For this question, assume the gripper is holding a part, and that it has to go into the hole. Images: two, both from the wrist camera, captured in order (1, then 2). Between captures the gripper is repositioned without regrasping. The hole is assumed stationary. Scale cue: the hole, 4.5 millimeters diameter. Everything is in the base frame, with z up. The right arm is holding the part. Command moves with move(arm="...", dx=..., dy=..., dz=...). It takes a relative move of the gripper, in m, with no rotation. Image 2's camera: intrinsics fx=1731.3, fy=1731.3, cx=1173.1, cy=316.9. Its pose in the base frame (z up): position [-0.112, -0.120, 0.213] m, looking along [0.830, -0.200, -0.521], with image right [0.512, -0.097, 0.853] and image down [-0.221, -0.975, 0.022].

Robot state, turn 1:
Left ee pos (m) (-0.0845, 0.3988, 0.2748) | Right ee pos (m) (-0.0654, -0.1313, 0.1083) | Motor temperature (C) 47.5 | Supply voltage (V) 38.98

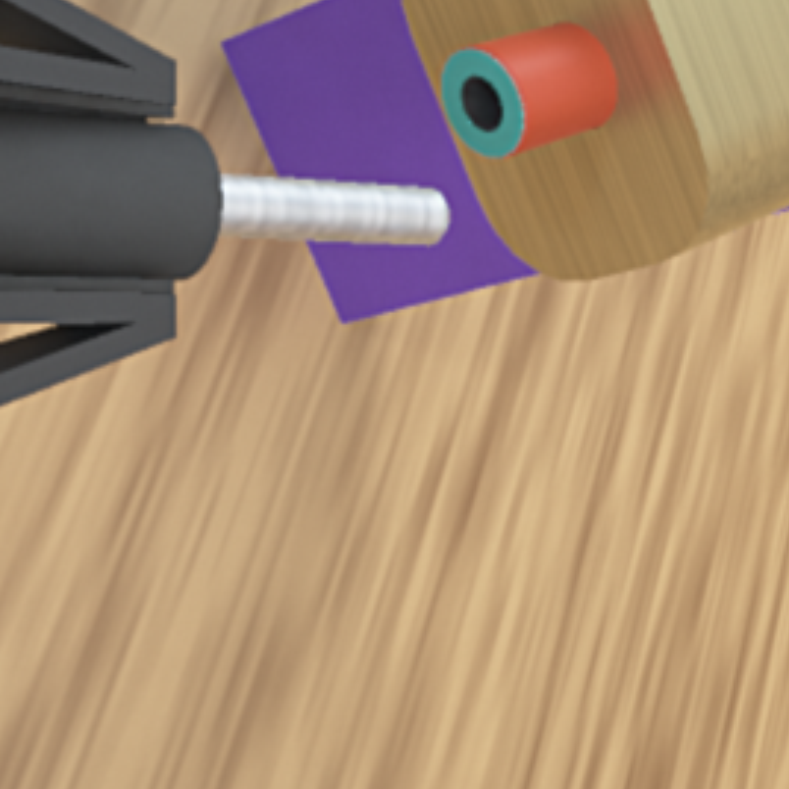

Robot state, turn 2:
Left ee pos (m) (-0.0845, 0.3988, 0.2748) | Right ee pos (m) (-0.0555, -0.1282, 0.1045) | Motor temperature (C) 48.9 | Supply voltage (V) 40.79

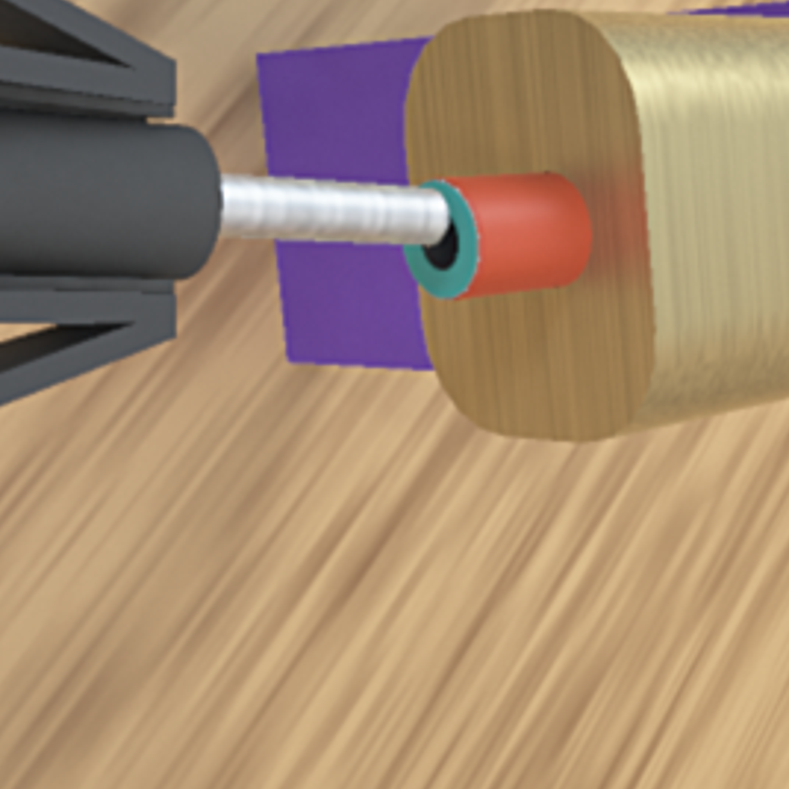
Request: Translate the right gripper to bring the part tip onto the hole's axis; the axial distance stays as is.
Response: move(arm="right", dx=-0.0002, dy=-0.0017, dz=-0.0020)
